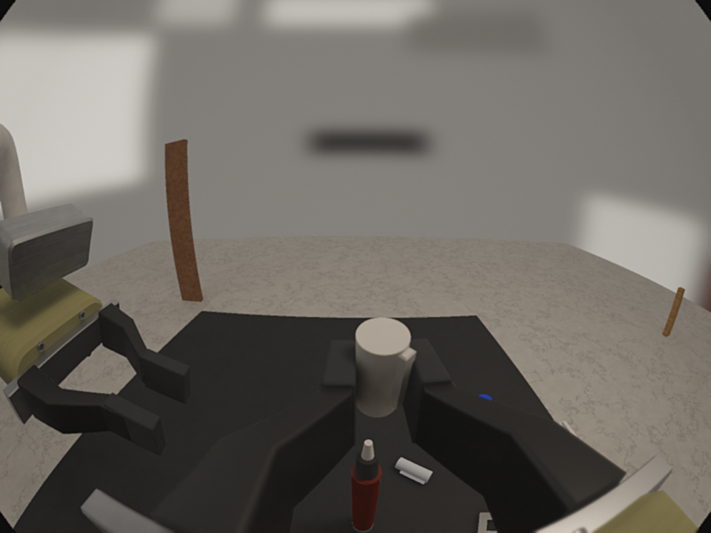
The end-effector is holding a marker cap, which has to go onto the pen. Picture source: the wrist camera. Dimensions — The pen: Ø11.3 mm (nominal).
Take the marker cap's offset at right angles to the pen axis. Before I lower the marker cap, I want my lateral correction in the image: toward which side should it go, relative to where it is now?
The left.

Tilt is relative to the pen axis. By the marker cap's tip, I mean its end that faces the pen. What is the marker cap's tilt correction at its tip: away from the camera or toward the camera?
The tip needs 11° toward the camera.

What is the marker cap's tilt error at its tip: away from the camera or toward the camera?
The tip is off by 11° away from the camera.

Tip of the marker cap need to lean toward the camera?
Yes

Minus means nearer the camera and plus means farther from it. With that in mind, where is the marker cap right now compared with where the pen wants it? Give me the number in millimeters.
-1.2 mm

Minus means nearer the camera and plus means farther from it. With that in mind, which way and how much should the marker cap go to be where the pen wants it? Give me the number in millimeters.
+1.2 mm
